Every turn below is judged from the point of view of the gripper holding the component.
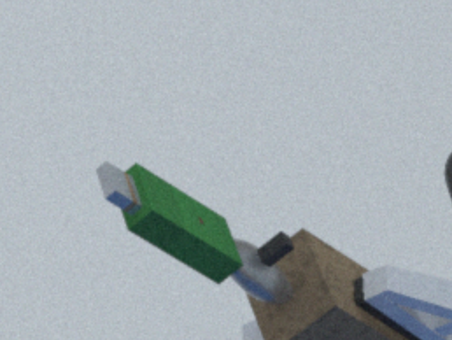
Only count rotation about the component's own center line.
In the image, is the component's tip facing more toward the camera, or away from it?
toward
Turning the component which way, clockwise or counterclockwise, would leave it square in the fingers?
counterclockwise
